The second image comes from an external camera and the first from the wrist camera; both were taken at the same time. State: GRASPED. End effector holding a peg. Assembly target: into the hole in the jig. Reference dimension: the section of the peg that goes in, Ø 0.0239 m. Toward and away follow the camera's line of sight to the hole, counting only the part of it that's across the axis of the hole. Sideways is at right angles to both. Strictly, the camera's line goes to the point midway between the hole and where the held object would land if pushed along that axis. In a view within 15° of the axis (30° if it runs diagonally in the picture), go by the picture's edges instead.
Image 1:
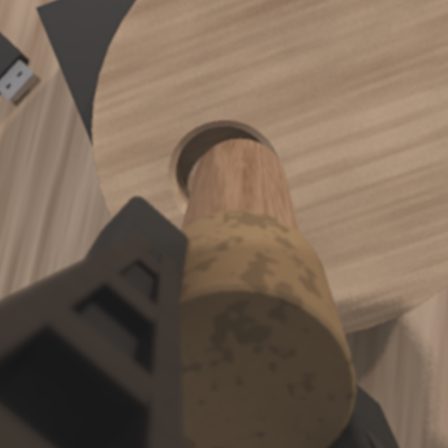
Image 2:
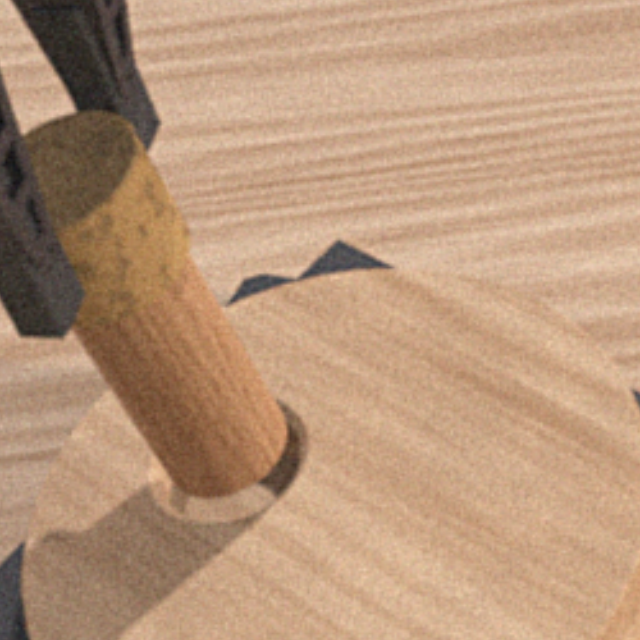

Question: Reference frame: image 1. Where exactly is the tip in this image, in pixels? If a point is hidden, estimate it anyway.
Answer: (240, 182)
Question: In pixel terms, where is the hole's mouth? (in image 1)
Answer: (224, 176)
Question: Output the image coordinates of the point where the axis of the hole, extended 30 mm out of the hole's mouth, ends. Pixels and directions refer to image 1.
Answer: (226, 211)
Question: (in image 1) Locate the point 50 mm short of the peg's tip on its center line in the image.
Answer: (239, 287)
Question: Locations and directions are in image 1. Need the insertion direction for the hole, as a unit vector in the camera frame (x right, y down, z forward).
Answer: [0.03, -0.16, 0.99]
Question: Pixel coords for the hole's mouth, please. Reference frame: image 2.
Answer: (228, 458)
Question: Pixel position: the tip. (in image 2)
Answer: (226, 446)
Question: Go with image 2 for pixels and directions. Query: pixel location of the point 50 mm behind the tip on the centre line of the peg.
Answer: (114, 266)
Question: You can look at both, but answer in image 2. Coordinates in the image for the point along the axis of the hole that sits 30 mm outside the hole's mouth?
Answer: (180, 354)
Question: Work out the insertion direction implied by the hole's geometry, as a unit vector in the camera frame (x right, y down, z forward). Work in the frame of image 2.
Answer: [0.25, 0.61, 0.75]
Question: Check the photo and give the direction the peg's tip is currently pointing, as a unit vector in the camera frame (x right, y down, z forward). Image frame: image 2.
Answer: [0.34, 0.60, 0.72]
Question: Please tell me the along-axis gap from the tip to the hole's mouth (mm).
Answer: 7.4 mm
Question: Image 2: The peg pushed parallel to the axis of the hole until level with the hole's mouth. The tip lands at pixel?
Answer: (237, 470)
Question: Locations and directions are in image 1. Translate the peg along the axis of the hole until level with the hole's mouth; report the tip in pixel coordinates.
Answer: (238, 175)
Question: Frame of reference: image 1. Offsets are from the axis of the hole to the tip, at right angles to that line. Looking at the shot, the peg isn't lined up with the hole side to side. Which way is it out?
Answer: Right
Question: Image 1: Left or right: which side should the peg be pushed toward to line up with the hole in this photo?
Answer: left
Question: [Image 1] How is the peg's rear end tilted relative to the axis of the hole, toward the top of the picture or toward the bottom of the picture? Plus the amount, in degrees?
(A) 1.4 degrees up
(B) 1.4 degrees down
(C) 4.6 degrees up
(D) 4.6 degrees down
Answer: D
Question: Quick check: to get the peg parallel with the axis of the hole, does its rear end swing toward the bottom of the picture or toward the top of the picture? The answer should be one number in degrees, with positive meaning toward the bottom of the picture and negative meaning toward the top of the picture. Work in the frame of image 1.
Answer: -4.6
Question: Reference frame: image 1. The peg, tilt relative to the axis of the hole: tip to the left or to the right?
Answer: Right
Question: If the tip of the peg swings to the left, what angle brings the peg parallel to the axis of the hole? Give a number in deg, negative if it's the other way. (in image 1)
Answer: 2.6
